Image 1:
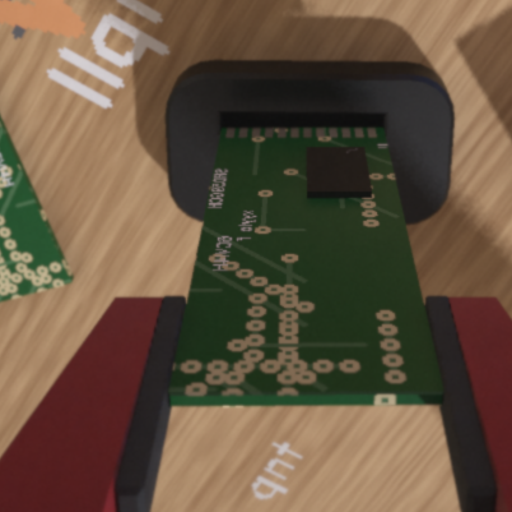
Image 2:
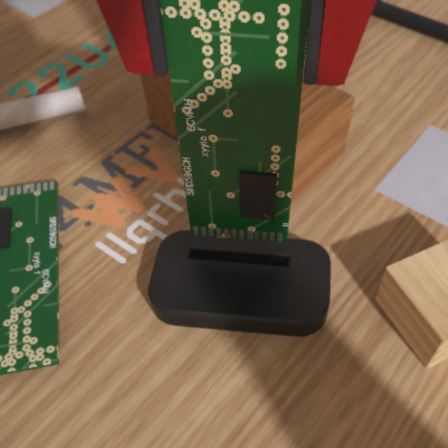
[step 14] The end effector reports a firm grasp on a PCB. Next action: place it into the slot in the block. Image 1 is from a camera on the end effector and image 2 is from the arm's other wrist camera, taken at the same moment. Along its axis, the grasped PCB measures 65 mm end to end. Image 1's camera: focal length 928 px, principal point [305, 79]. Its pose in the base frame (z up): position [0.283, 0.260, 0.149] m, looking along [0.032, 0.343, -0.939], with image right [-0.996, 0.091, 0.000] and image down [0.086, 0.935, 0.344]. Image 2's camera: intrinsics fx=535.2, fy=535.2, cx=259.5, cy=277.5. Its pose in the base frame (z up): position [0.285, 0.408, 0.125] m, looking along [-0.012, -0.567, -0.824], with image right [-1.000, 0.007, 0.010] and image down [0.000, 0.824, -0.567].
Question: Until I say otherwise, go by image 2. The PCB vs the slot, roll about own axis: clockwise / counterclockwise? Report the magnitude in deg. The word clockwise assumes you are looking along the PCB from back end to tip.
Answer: Counterclockwise, 1°

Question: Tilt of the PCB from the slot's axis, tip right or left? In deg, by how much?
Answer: Left, 1°

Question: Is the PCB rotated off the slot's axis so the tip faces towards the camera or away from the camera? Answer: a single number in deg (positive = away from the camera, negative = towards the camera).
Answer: -1

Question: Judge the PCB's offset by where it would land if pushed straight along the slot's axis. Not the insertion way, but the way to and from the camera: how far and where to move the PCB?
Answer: 1 mm closer to the camera

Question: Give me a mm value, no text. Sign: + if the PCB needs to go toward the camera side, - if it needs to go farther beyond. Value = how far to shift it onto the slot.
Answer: 1
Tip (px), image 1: [302, 132]
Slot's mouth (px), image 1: [302, 123]
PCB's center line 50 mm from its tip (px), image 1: [305, 311]
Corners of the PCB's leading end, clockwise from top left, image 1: [221, 127], [383, 127], [383, 136], [222, 137]
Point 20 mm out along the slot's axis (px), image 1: [301, 177]
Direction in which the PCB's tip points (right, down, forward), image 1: [-0.01, -0.33, 0.94]
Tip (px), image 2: [239, 237]
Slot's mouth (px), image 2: [238, 256]
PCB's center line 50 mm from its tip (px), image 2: [236, 68]
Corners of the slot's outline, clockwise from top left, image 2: [190, 247], [288, 255], [288, 265], [188, 257]
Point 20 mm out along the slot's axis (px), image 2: [236, 207]
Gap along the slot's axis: 7 mm
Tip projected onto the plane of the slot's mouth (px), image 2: [239, 252]
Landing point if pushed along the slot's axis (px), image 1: [302, 116]
